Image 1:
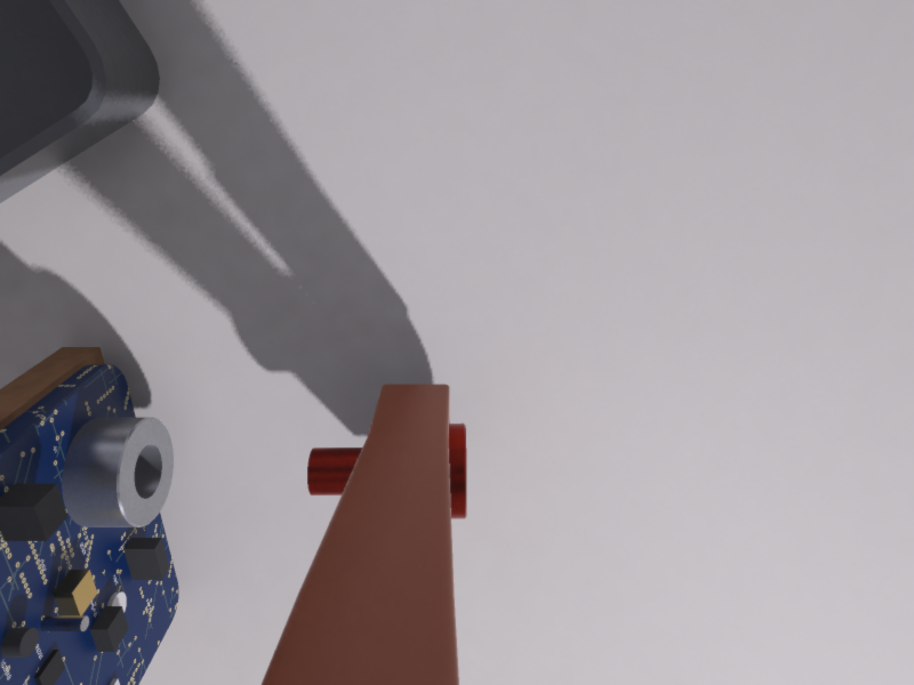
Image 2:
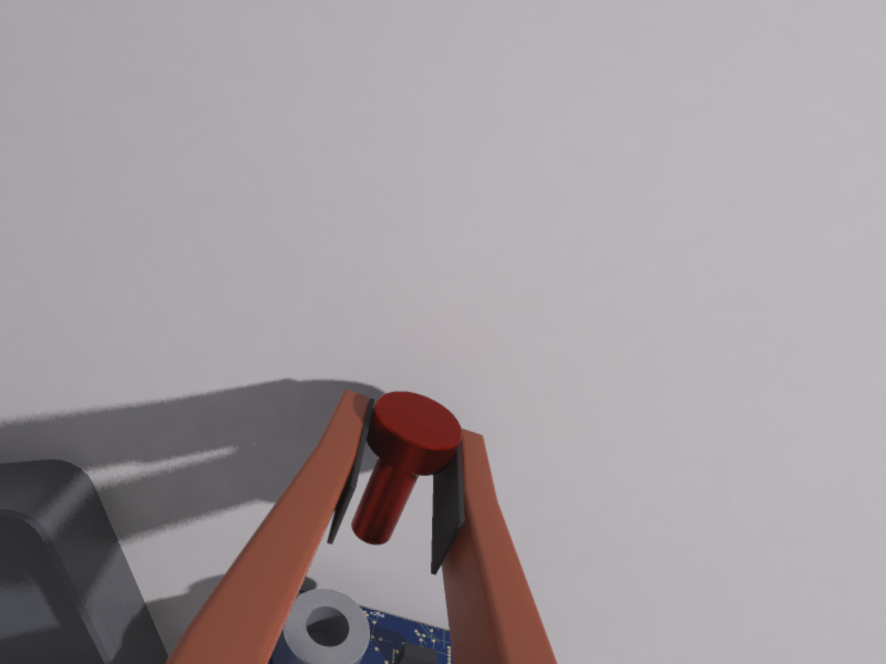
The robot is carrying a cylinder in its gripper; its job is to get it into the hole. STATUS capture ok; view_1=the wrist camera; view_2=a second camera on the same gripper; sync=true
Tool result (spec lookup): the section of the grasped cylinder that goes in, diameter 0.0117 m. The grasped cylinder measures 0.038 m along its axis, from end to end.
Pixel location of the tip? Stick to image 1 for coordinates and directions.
x=313, y=471
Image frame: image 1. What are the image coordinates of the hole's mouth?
x=148, y=471
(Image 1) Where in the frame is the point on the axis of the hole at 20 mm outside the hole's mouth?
x=228, y=471
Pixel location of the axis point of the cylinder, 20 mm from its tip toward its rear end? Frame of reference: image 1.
x=393, y=470
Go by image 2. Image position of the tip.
x=371, y=528
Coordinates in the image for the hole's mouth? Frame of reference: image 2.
x=327, y=625
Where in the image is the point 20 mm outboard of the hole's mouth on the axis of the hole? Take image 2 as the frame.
x=348, y=580
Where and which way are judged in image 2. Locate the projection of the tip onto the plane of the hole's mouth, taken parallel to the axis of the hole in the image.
x=327, y=626
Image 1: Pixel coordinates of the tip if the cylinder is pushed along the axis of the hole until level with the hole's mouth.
x=148, y=471
